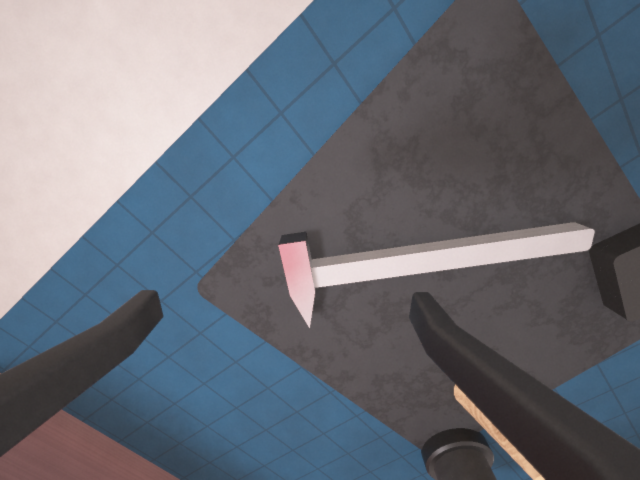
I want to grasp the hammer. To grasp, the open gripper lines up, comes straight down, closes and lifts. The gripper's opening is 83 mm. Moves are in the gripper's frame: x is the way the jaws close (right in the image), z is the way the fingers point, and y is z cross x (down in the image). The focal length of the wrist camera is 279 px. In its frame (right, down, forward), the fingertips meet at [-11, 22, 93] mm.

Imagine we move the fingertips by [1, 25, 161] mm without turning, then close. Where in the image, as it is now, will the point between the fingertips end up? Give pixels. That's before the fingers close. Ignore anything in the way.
[307, 221]

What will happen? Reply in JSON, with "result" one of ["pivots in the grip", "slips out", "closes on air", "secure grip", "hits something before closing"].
{"result": "closes on air"}
